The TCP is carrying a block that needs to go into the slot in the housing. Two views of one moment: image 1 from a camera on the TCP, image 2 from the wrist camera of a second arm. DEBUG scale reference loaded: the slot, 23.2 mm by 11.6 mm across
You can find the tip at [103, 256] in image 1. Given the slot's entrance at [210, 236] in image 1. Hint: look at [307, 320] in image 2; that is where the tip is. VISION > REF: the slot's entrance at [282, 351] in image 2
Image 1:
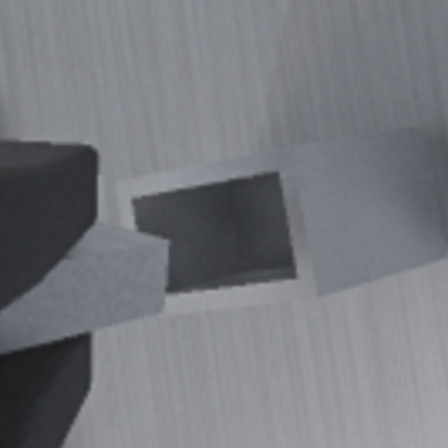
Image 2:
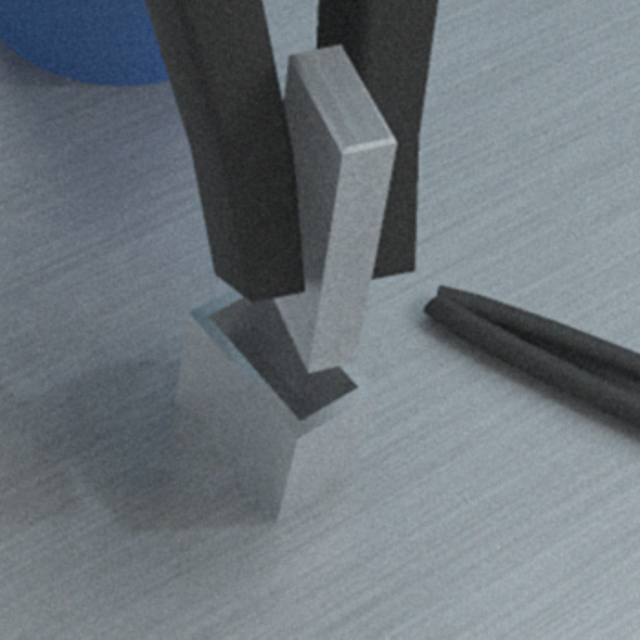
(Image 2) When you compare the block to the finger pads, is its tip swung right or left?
Right
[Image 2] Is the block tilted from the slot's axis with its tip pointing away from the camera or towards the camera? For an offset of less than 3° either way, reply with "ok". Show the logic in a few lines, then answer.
Tip at [307, 320]
30 mm back along its center line: [328, 182]
If it were straight, that would be at [339, 187]
The difference has a component of 2.5 px away from the camera
At about 5.42 px/mm, that's 2.5 / 5.42 = 0.5 mm
Its tail end leans asin(0.5 / 30) = 1° that way, so its tip points towards the camera
Answer: ok
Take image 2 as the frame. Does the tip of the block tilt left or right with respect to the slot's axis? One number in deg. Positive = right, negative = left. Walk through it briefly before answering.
Tip at [307, 320]
30 mm back along its center line: [328, 182]
If it were straight, that would be at [339, 187]
The difference has a component of 11.8 px left
At about 7.41 px/mm, that's 11.8 / 7.41 = 1.6 mm
Its tail end leans asin(1.6 / 30) = 3° that way, so its tip points right
Answer: +3
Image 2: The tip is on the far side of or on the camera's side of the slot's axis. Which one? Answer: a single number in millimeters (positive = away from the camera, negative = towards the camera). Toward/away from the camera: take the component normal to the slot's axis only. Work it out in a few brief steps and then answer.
Image 2: tip at [307, 320], slot at [282, 351]
Image 1: tip at [103, 256], slot at [210, 236]
Let g be the gap along the axis, d the offset away from image 2's camera, and s the offset to the right in image 2
s ≈ 2.7 mm
In image 2 it looks 5.3 mm out along the axis: 0.6 g + 0.8 d - 0.01 s = 5.3
In image 1 it looks 11.2 mm out along the axis: 0.7 g - 0.44 d + 0.56 s = 11.2
Solving: g = 12.3 mm, d = -2.5 mm
Answer: -2.5
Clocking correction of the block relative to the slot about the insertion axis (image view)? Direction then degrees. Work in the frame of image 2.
CCW 18 deg
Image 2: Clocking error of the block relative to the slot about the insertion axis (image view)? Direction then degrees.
CW 18 deg
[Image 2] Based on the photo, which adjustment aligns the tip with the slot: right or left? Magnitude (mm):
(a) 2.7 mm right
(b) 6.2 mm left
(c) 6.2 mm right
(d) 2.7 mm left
d
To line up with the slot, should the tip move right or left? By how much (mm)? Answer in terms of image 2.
Left, 2.7 mm
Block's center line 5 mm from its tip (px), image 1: [67, 263]
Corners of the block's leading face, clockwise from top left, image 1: [47, 211], [168, 244], [163, 305], [42, 268]
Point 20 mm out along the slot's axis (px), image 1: [69, 267]
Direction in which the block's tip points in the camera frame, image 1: [0.57, 0.02, 0.82]
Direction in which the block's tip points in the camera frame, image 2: [-0.01, 0.70, 0.72]
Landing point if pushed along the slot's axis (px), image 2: [296, 368]
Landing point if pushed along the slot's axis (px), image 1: [186, 238]
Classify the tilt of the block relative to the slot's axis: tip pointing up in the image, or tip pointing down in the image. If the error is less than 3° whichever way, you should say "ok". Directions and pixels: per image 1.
ok
